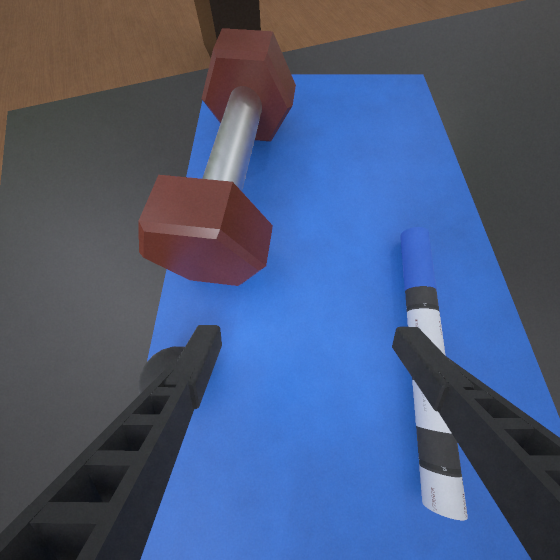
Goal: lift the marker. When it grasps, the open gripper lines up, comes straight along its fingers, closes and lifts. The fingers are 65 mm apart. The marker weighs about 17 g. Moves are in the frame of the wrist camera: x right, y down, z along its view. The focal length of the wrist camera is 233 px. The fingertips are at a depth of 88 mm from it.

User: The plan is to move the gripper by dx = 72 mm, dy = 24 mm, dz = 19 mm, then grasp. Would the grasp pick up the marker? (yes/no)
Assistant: no

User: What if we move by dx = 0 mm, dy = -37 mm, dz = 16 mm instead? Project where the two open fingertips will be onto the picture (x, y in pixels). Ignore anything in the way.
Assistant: (230, 243) and (375, 244)

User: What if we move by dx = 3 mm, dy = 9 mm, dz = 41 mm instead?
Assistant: (244, 335) and (362, 336)

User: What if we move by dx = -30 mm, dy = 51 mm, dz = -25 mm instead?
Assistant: (89, 543) and (328, 546)
